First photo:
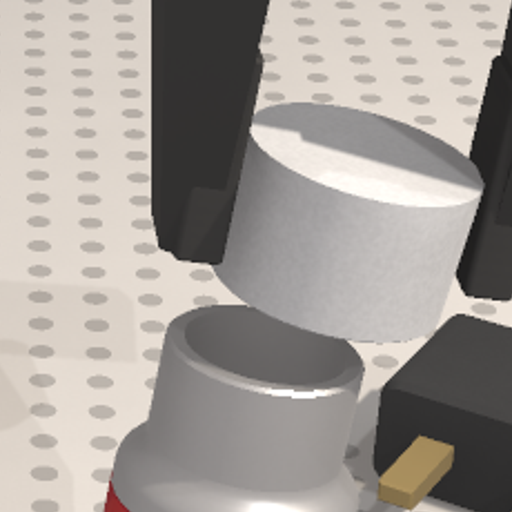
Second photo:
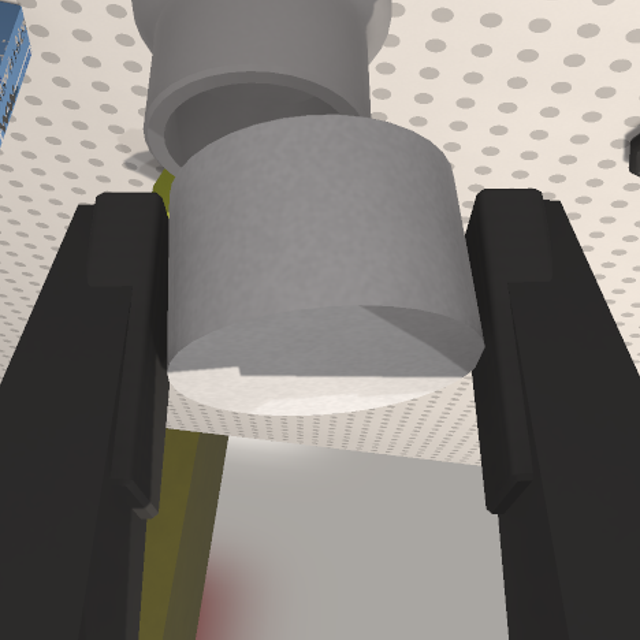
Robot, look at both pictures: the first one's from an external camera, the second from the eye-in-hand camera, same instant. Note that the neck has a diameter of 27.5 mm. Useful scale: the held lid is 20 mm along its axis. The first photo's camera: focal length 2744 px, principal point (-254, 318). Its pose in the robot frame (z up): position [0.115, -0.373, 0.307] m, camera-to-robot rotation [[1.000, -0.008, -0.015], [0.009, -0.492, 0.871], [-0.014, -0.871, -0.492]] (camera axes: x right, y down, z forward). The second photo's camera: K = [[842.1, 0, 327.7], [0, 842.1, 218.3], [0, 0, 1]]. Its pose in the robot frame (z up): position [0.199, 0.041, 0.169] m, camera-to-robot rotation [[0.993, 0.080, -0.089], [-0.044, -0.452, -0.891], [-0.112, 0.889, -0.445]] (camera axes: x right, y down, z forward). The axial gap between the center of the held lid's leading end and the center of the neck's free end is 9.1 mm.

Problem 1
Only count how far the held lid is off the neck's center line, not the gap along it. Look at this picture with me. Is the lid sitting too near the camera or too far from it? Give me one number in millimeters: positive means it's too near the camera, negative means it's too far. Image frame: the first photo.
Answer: -3.4 mm

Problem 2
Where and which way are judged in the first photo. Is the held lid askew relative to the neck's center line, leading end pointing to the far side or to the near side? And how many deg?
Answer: Far side, 1°

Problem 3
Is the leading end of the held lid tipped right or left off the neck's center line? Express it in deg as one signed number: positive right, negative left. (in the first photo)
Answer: -4

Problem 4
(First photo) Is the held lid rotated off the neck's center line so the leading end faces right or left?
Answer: Left

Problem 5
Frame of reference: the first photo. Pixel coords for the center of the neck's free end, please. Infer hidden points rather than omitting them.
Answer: (265, 346)

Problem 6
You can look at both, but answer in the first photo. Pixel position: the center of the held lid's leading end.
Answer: (324, 287)

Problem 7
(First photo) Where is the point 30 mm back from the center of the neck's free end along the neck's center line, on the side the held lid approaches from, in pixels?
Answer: (309, 145)

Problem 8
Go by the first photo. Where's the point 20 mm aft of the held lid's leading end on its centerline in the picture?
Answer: (365, 155)

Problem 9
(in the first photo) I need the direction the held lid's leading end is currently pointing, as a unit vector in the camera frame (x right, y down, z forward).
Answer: [-0.18, 0.87, 0.45]

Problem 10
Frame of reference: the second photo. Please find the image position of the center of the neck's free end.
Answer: (258, 143)

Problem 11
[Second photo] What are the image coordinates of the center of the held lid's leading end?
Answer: (312, 197)

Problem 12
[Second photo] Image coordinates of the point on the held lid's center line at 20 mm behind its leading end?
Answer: (327, 365)

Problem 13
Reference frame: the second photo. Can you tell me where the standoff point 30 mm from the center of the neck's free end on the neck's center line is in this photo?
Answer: (250, 381)

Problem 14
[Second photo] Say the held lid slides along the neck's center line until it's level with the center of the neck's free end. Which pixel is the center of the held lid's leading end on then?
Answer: (312, 132)

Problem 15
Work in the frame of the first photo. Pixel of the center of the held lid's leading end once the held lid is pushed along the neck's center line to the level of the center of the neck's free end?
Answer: (310, 346)

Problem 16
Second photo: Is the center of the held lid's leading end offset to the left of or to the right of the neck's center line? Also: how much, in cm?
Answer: Right, 0.64 cm
